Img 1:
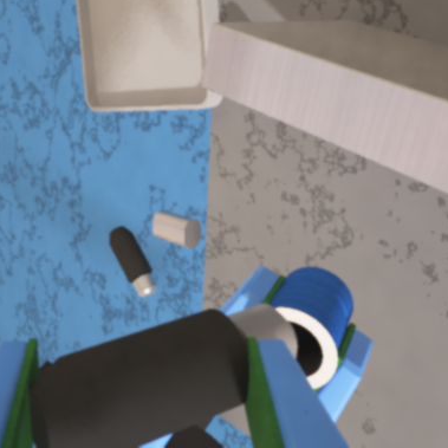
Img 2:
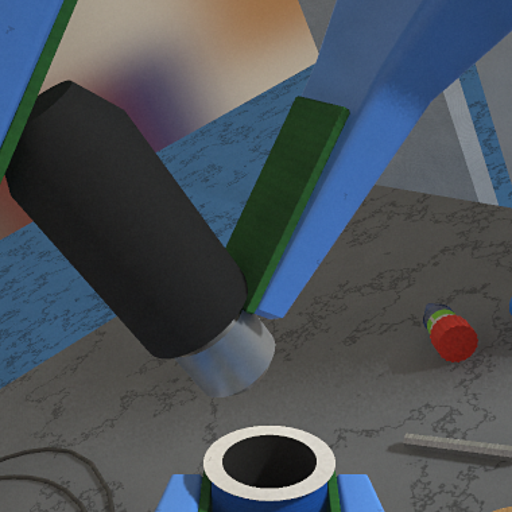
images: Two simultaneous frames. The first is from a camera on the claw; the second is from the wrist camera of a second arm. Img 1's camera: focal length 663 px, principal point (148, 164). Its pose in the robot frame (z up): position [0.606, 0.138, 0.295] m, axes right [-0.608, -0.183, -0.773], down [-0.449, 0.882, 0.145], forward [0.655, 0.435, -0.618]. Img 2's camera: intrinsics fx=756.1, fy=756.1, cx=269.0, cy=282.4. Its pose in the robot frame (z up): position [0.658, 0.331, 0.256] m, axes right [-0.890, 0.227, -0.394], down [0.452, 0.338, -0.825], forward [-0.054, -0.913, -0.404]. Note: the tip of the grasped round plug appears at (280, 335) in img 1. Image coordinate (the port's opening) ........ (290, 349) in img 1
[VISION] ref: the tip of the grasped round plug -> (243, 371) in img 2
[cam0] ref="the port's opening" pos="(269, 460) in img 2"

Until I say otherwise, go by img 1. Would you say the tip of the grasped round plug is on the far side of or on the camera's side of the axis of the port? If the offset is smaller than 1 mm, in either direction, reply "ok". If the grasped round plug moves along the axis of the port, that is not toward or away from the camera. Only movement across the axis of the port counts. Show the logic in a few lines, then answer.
Img 1: leading end at (280, 335), port at (290, 349)
Img 2: leading end at (243, 371), port at (269, 460)
Let g be the gap along the axis, d the offset away from img 1's camera, and s the offset to the right in img 1
s ≈ -3.1 mm
In img 1 it looks -1.4 mm out along the axis: 0.61 g + 0.79 d + 0.01 s = -1.4
In img 2 it looks 14.2 mm out along the axis: 0.83 g - 0.55 d + 0.06 s = 14.2
Solving: g = 10.7 mm, d = -10.0 mm
=> Camera's side

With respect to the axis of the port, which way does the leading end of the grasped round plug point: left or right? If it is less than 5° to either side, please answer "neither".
Right
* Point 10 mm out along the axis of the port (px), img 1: (276, 375)
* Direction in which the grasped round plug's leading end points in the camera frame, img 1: [0.87, -0.17, 0.46]
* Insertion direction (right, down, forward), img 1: [0.46, -0.31, 0.83]
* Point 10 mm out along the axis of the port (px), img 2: (269, 403)
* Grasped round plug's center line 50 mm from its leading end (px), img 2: (44, 122)
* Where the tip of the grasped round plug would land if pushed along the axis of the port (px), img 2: (244, 428)
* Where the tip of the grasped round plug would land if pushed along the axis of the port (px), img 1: (294, 309)
